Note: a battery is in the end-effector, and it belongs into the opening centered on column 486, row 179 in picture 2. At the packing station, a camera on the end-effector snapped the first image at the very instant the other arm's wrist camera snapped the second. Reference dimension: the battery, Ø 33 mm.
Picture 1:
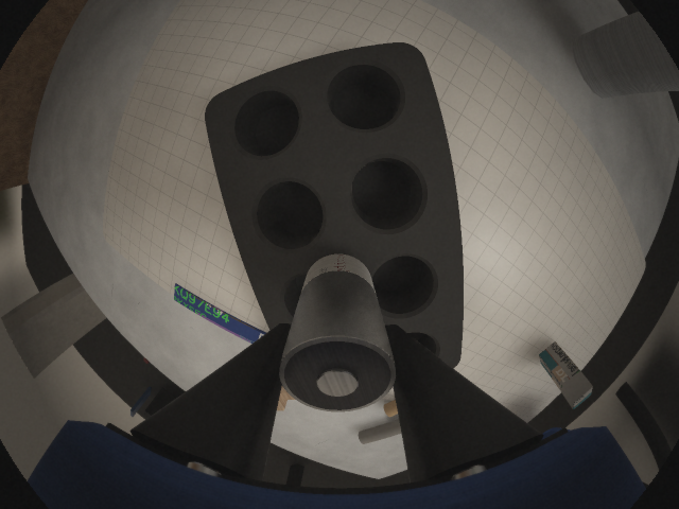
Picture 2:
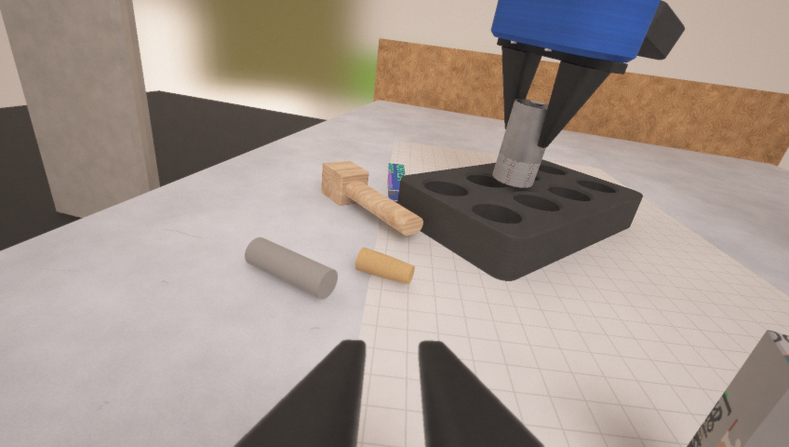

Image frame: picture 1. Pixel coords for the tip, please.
(338, 285)
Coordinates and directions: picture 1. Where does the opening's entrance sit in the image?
(313, 304)
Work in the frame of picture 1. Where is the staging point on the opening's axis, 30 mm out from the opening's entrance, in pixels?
(301, 338)
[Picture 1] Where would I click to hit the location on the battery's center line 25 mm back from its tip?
(338, 312)
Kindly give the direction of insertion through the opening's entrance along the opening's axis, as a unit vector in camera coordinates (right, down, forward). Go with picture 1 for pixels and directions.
[0.08, -0.32, 0.94]
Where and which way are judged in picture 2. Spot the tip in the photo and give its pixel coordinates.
(512, 179)
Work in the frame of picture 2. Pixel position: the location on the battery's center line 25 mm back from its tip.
(521, 150)
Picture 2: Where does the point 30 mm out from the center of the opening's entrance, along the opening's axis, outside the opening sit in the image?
(495, 144)
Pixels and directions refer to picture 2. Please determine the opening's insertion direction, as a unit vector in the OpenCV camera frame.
[-0.12, 0.90, 0.43]
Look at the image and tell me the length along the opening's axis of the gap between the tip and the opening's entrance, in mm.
4.6 mm
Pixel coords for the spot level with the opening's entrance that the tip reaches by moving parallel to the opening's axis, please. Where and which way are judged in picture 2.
(510, 184)
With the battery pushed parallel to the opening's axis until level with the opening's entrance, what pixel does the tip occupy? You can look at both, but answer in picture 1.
(339, 281)
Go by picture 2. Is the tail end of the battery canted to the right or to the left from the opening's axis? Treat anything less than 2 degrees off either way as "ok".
right
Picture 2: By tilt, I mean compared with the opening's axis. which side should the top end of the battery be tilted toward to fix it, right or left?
left
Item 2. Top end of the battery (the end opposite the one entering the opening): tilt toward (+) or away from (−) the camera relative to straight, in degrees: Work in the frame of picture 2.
3°
